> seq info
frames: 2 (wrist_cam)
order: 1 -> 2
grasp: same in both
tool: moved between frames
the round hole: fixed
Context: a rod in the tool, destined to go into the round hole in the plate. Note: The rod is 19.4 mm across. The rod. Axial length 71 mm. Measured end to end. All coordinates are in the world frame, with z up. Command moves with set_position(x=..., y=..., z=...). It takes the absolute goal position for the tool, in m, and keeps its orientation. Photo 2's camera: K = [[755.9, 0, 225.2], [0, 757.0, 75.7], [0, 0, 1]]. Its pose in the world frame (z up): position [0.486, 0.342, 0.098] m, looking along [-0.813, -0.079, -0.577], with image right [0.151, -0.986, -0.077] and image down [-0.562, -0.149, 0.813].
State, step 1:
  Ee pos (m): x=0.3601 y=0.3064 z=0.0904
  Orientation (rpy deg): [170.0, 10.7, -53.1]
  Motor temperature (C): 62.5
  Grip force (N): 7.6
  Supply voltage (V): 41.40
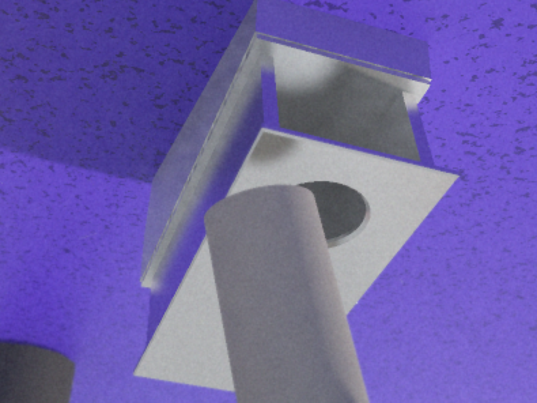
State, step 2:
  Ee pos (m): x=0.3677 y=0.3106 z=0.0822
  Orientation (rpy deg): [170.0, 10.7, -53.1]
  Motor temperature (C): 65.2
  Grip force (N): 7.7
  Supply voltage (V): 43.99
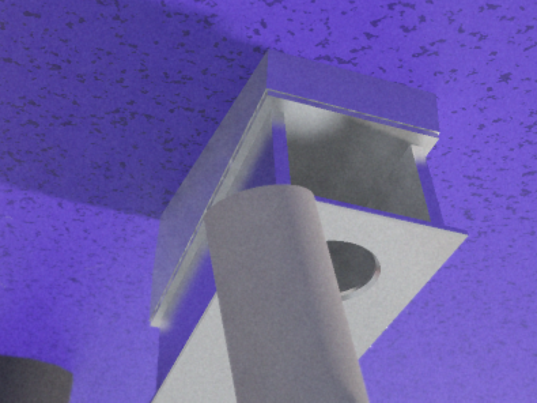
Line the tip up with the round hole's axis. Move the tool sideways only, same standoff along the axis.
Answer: set_position(x=0.3454, y=0.2922, z=0.0871)
